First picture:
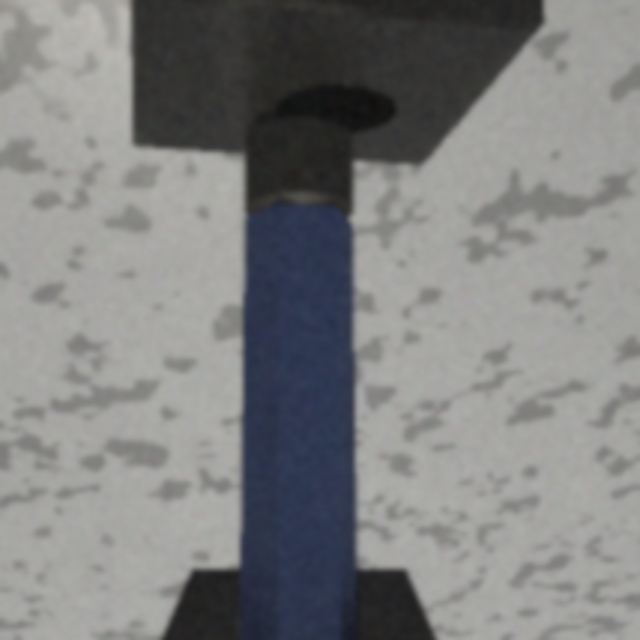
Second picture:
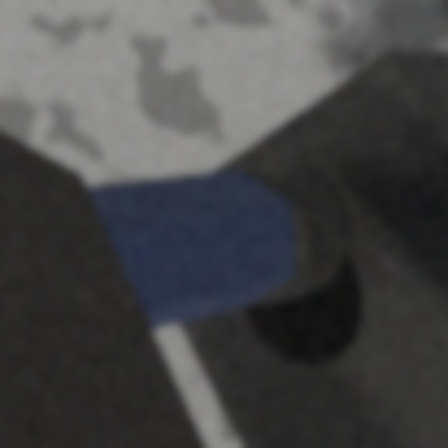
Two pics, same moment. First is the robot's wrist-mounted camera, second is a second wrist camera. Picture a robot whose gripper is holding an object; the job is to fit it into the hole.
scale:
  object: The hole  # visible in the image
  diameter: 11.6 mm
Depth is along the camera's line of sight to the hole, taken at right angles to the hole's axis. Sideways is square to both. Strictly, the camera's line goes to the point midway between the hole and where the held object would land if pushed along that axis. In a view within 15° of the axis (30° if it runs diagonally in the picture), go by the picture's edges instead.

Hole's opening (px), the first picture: [335, 111]
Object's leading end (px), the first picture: [299, 131]
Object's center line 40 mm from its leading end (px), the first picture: [299, 545]
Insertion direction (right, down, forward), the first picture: [0.00, -0.98, 0.20]
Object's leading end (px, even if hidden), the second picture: [292, 227]
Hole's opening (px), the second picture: [299, 293]
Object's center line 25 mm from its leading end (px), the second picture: [139, 255]
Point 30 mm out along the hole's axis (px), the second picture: [108, 345]
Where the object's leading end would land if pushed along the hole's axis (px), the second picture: [293, 227]
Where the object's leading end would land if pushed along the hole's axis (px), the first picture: [299, 130]
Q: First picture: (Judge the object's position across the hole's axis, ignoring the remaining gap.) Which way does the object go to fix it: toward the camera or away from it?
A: Toward the camera, 4 mm.
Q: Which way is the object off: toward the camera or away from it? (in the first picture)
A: Away from the camera, 4 mm.
